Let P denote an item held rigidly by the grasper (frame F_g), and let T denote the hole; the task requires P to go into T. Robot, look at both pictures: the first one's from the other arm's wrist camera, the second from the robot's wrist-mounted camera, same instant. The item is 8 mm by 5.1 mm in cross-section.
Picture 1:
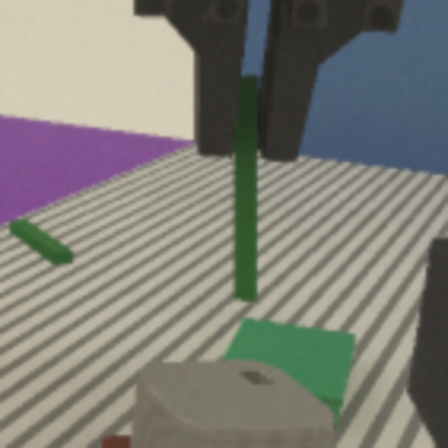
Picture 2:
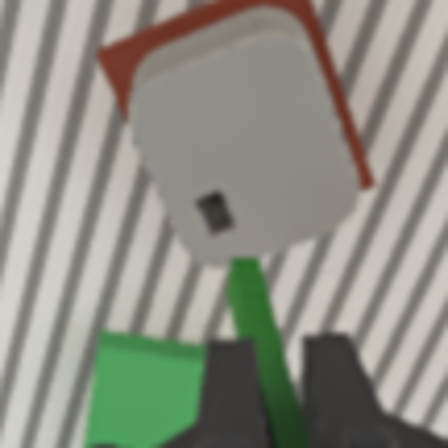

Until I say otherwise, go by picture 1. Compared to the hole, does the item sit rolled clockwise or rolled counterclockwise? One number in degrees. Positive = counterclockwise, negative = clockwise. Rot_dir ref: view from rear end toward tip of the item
-27
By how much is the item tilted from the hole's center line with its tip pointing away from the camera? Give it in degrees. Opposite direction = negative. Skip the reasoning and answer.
-9
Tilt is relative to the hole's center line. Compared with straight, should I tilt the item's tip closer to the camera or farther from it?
Farther from the camera.
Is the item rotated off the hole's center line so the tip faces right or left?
right
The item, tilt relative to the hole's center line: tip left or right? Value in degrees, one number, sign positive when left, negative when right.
-7
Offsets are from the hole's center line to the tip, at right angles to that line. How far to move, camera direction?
4.1 mm toward the camera.
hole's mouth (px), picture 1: [256, 377]
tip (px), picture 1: [245, 299]
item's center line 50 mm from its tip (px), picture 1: [246, 78]
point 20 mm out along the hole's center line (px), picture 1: [267, 294]
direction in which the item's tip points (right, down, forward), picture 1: [0.02, 0.99, 0.13]
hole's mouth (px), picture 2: [215, 213]
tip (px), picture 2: [242, 275]
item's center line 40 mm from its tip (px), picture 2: [281, 432]
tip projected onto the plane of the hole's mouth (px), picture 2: [238, 235]
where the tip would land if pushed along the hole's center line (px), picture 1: [237, 368]
